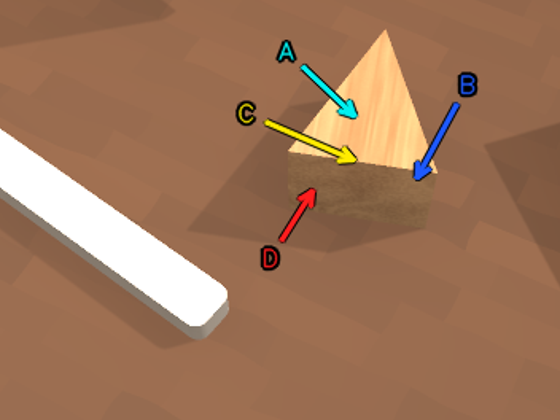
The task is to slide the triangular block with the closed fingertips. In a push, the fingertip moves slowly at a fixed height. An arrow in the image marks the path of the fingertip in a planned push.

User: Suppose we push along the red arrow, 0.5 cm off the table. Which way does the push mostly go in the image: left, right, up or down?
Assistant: up

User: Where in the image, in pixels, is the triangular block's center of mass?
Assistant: (367, 145)

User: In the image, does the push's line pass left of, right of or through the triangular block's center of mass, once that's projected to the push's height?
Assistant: Left of it

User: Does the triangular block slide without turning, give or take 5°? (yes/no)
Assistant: no
